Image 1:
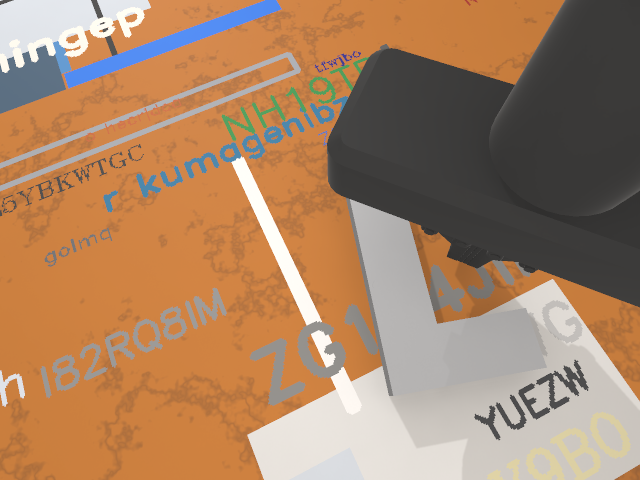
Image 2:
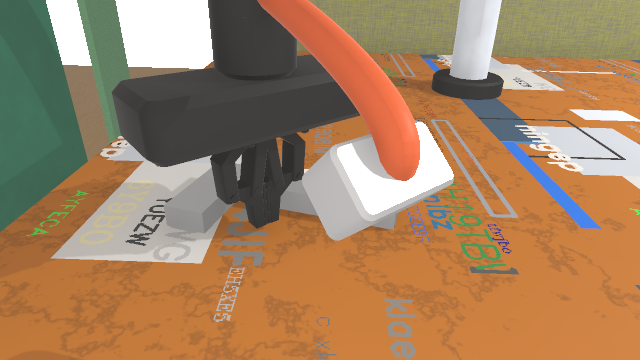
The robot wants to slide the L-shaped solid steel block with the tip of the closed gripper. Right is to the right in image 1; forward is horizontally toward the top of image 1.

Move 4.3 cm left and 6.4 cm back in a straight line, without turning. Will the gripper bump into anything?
Yes.
